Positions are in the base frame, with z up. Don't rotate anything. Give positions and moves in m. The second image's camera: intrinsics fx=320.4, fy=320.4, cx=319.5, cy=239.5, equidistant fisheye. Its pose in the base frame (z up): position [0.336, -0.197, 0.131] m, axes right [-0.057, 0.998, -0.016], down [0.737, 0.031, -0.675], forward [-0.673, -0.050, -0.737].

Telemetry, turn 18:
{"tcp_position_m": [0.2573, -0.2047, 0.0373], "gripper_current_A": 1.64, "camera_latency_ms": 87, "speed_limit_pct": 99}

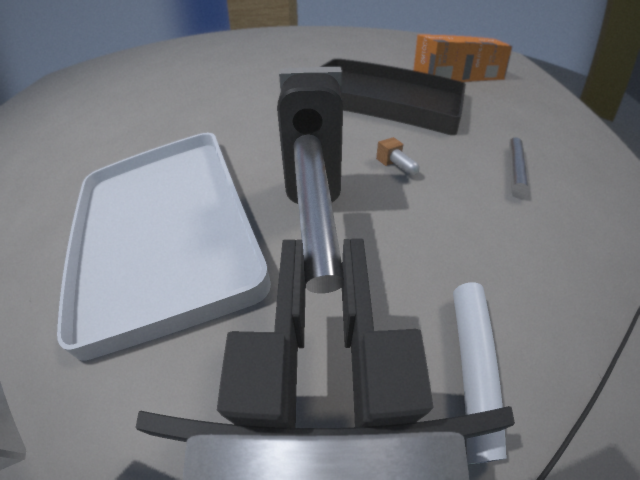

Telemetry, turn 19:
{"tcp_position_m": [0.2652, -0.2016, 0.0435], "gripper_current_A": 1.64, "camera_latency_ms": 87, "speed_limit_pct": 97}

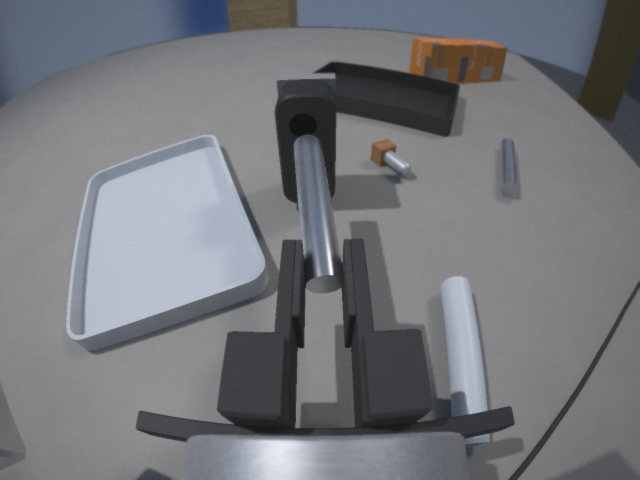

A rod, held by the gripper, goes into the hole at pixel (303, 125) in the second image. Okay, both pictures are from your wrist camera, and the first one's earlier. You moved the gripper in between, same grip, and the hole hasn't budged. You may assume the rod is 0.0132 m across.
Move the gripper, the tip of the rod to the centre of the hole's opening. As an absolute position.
[0.2548, -0.2044, 0.0490]
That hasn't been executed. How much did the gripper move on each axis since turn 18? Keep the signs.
[0.0079, 0.0031, 0.0062]
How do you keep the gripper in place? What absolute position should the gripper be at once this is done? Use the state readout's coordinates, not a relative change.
[0.2652, -0.2016, 0.0435]
